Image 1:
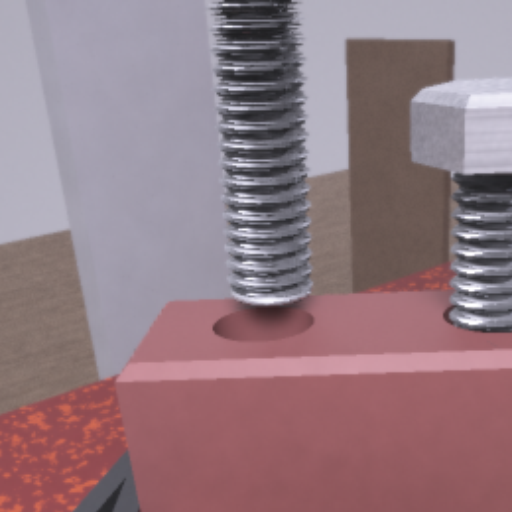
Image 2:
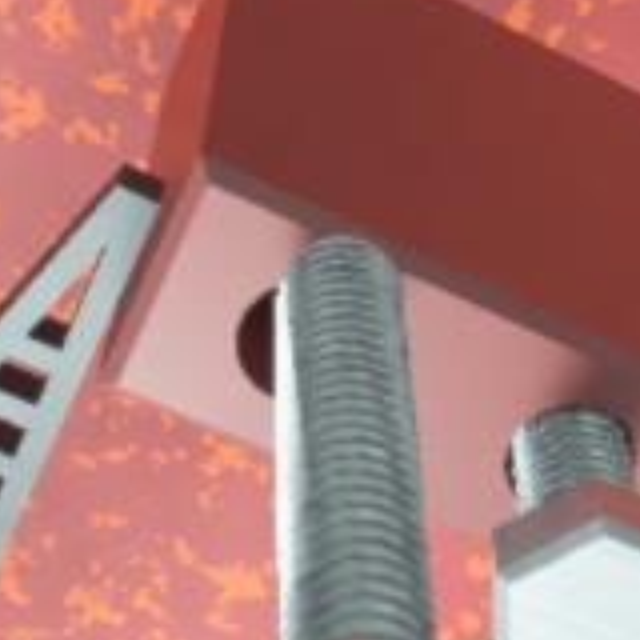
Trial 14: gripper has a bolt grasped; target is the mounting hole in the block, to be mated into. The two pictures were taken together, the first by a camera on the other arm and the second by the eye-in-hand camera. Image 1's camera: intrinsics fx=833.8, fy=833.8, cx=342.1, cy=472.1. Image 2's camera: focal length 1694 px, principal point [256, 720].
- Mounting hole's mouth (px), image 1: [263, 323]
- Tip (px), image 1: [270, 292]
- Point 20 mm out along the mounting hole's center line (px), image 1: [247, 165]
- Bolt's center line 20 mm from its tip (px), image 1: [262, 141]
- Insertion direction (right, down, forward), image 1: [0.05, 0.86, 0.50]
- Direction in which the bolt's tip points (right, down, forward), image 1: [0.00, 0.85, 0.52]
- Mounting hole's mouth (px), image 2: [303, 345]
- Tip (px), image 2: [340, 290]
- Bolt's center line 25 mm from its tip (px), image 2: [347, 435]
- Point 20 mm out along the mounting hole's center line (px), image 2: [298, 451]
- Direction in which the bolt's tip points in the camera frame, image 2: [0.01, -0.68, 0.73]
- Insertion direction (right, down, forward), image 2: [0.04, -0.65, 0.76]
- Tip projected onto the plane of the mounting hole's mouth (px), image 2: [340, 282]
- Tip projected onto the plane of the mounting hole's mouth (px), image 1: [271, 304]
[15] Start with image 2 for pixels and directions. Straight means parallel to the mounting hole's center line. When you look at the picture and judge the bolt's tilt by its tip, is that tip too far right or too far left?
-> The tip is too far left.
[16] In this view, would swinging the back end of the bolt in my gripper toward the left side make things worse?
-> No
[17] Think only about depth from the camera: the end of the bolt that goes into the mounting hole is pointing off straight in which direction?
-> Toward the camera
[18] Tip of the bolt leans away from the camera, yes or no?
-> No
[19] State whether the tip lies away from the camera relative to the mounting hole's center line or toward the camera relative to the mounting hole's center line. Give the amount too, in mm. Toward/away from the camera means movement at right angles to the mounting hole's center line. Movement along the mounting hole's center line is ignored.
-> Toward, 6.8 mm
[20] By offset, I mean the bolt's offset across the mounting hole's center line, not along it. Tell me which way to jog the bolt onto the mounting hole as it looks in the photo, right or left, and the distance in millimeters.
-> Left, 3.4 millimeters
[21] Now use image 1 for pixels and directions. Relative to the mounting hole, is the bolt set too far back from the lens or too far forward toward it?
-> Too far back from the lens, 7.5 mm.
